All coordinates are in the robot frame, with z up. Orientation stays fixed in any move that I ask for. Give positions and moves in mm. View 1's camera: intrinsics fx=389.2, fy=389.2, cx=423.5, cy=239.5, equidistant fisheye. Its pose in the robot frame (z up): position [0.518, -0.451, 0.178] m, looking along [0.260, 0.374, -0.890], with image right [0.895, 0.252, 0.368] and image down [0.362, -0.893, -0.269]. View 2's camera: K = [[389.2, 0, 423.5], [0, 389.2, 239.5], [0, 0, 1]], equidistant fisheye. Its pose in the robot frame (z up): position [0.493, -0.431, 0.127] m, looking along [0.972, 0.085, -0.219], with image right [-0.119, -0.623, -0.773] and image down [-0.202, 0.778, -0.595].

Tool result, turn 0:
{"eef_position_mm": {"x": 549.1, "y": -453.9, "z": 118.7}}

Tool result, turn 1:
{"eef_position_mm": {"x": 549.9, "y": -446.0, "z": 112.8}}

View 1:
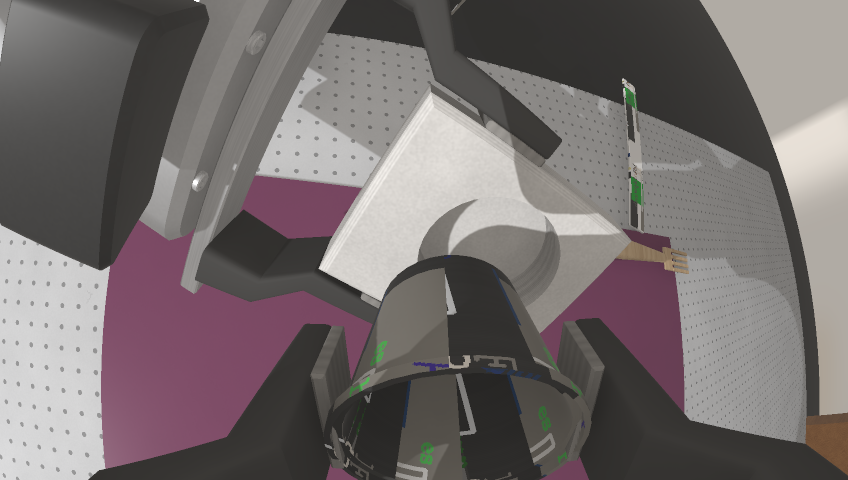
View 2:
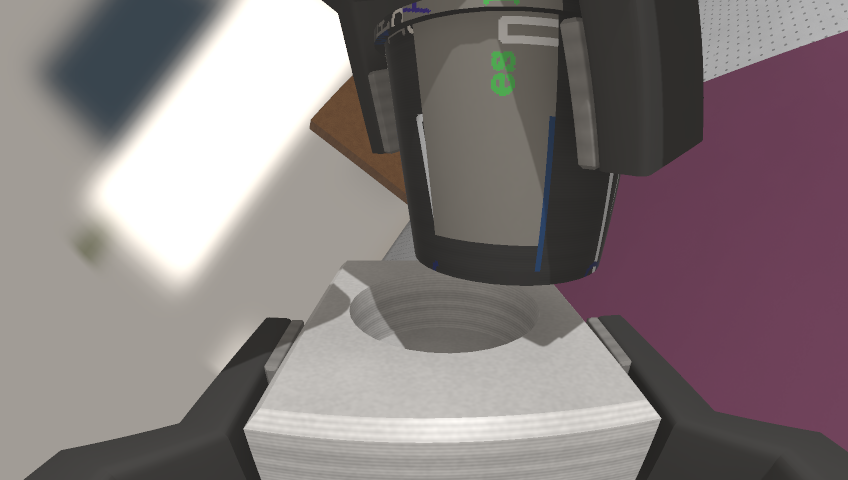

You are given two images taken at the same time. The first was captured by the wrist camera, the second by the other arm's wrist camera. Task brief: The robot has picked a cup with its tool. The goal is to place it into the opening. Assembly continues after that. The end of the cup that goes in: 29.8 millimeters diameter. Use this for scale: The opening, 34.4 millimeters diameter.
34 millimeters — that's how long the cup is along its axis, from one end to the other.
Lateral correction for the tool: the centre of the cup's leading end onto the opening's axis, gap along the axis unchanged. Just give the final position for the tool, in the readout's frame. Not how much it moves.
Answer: {"x": 556.5, "y": -440.6, "z": 120.0}
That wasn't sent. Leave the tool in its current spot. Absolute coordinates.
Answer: {"x": 549.9, "y": -446.0, "z": 112.8}
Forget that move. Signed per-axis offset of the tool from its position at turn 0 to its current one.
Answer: {"x": 0.8, "y": 7.9, "z": -5.9}
